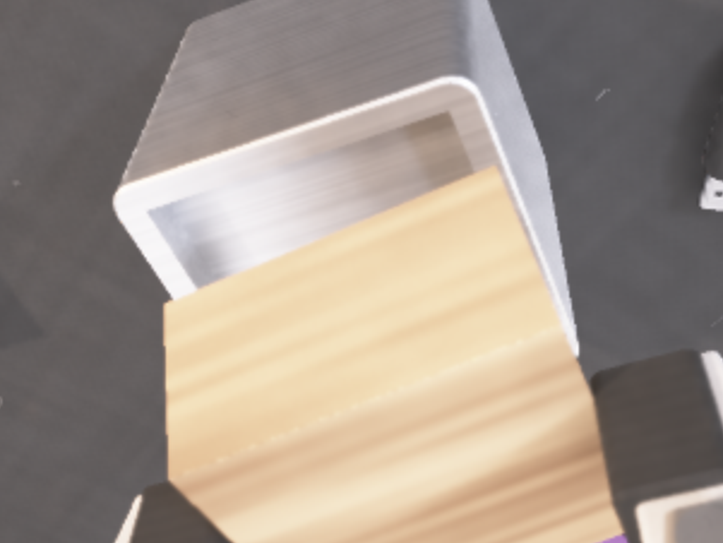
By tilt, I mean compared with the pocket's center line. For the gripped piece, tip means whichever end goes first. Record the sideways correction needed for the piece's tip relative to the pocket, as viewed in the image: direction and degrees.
Right, 12°
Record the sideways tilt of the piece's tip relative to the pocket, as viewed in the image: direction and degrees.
Left, 12°
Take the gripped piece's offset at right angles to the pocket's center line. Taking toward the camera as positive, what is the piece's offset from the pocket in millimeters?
3 mm
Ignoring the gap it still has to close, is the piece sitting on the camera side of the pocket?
Yes
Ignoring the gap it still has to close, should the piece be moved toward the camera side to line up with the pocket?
No
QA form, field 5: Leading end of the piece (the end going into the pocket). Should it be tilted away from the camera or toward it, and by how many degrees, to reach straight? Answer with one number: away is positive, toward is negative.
5°
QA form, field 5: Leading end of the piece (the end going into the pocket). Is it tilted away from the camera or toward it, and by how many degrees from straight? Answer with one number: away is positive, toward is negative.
-5°
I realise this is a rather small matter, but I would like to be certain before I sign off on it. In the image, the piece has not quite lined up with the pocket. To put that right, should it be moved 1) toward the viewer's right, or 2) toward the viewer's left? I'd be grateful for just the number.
2
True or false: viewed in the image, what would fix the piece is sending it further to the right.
False
